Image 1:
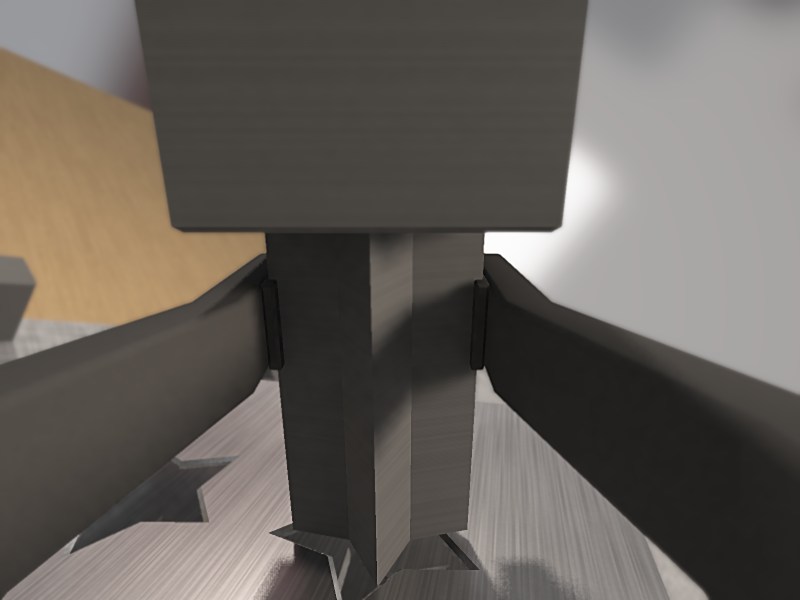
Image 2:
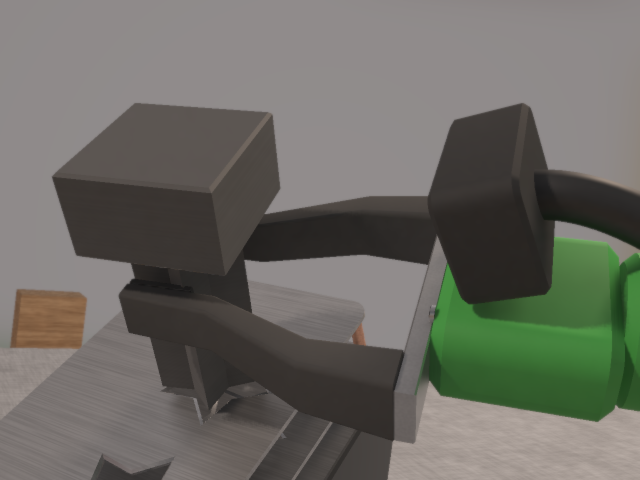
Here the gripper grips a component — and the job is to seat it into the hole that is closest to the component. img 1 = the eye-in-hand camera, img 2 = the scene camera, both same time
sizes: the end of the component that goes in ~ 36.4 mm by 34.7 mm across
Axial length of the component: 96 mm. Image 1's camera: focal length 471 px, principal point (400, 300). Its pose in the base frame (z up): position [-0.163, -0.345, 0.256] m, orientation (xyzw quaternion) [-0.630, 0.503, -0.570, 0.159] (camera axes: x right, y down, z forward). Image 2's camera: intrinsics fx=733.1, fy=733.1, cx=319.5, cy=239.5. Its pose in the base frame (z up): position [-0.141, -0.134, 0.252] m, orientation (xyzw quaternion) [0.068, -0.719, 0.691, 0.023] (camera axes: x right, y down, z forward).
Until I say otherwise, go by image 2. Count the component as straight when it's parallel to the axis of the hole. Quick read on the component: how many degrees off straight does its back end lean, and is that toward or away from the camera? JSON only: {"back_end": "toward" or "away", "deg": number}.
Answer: {"back_end": "toward", "deg": 4}
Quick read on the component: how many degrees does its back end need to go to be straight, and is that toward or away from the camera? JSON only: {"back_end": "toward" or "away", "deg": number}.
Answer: {"back_end": "away", "deg": 4}
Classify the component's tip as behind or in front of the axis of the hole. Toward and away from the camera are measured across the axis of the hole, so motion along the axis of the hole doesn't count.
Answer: Behind
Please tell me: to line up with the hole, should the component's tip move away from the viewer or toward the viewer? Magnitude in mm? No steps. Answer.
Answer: 2 mm toward
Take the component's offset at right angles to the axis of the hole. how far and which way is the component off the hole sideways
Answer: 2 mm left
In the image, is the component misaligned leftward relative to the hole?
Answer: Yes
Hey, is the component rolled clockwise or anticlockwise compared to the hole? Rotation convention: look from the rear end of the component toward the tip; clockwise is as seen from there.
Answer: Anticlockwise
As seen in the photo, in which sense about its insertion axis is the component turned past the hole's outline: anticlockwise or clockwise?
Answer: anticlockwise
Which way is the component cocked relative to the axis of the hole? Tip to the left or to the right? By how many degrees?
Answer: 6° left
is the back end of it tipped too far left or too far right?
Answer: right
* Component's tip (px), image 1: (381, 508)
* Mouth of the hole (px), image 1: (378, 526)
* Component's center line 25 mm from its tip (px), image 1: (379, 410)
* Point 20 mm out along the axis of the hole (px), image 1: (377, 442)
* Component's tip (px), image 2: (213, 371)
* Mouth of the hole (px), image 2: (221, 378)
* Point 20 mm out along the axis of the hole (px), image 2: (207, 337)
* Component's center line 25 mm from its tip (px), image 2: (203, 320)
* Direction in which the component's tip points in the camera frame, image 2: [0.06, 0.82, 0.57]
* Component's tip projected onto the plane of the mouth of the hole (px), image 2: (215, 376)
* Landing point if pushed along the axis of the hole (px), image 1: (381, 518)
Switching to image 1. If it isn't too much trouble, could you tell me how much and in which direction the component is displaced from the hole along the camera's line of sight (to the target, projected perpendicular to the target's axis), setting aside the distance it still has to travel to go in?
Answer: 3 mm away from the camera
